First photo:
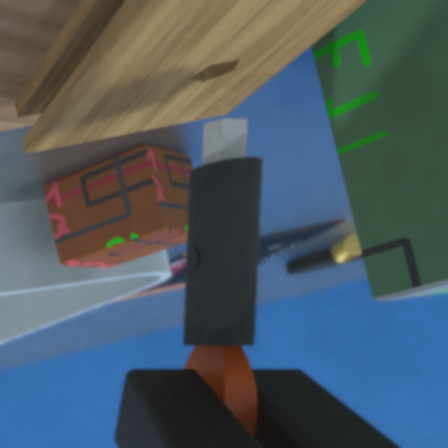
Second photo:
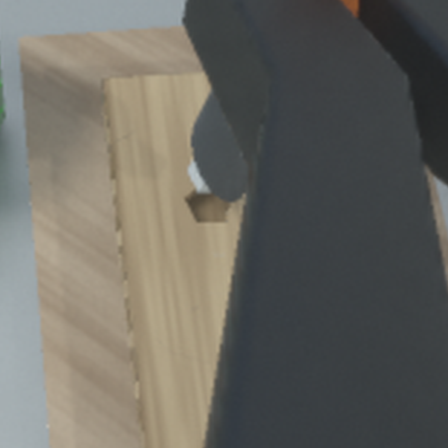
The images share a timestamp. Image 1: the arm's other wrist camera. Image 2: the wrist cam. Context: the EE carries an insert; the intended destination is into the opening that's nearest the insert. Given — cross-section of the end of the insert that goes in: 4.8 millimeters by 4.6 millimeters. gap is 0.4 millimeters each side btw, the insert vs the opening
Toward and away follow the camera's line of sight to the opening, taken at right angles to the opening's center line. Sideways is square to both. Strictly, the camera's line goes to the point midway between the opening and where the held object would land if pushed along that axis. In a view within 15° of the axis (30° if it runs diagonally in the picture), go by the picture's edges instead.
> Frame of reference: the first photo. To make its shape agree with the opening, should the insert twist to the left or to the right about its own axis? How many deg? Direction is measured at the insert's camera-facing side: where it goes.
Right, 1°
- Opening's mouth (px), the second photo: [208, 204]

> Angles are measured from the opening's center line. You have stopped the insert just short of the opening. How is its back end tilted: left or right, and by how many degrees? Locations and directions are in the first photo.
Left, 14°

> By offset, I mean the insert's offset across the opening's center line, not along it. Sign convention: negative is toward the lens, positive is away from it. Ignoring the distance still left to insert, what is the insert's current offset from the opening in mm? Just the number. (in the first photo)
1.2
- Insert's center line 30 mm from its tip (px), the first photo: [216, 373]

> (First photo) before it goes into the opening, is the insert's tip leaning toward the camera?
yes

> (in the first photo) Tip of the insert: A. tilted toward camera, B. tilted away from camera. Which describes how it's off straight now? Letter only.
A
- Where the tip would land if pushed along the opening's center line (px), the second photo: [203, 195]
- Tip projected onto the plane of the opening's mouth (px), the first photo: [215, 74]
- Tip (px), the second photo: [207, 178]
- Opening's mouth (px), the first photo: [215, 71]
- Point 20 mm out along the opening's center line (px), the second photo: [227, 141]
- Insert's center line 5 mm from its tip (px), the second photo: [219, 156]
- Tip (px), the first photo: [226, 122]
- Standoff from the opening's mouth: 5.9 mm
